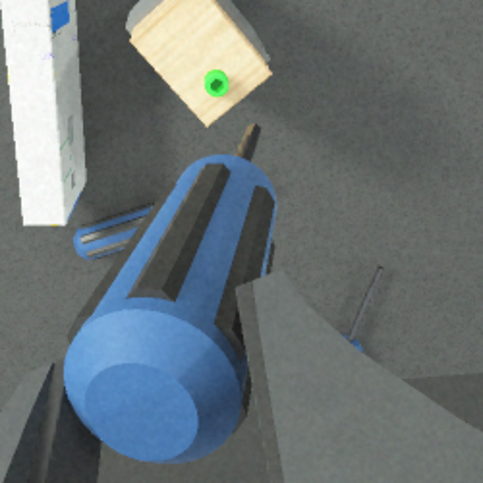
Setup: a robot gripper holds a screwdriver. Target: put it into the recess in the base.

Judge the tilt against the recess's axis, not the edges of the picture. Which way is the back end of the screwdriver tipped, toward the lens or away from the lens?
Toward the lens
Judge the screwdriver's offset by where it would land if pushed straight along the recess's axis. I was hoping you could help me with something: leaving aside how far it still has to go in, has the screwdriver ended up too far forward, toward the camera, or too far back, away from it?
forward
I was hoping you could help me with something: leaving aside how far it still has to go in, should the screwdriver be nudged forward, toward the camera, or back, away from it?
back
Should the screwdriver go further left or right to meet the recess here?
left
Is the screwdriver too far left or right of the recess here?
right
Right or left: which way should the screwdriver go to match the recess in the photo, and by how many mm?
Left, 5.2 mm
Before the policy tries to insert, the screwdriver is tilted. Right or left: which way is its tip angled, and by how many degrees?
Right, 11 degrees
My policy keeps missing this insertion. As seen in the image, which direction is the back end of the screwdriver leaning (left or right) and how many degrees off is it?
Left, 11 degrees
